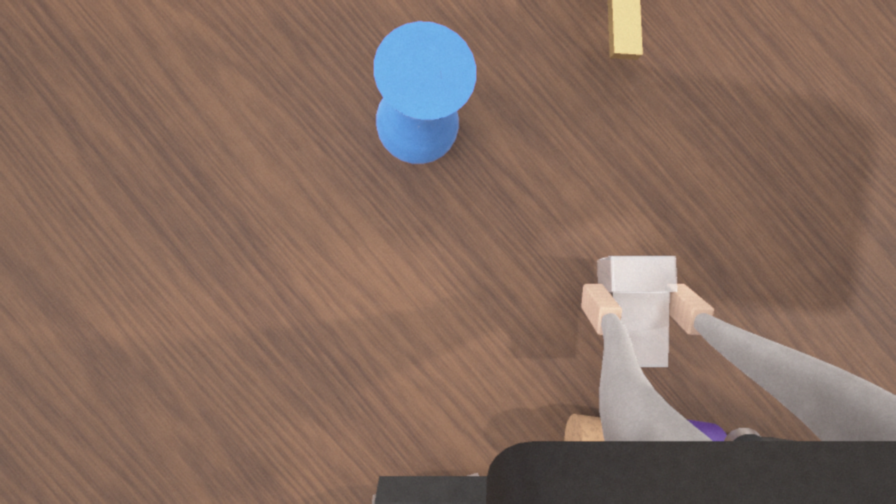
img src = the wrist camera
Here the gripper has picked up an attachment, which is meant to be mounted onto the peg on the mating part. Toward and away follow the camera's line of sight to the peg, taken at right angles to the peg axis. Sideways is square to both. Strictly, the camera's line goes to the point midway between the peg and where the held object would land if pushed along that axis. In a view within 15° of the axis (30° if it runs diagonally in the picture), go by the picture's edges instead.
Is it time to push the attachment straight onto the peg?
No. Roll the attachment 7 degrees clockwise, as seen from its tail end. Then guide it straight on.
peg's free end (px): (626, 56)
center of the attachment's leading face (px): (634, 257)
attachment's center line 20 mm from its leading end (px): (637, 324)
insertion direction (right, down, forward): [0.00, -0.99, 0.11]
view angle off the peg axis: 63 degrees
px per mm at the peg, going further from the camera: 1.5
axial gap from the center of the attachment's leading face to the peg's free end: 64 mm
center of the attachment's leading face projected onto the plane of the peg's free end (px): (626, 56)
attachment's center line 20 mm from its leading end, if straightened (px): (637, 324)
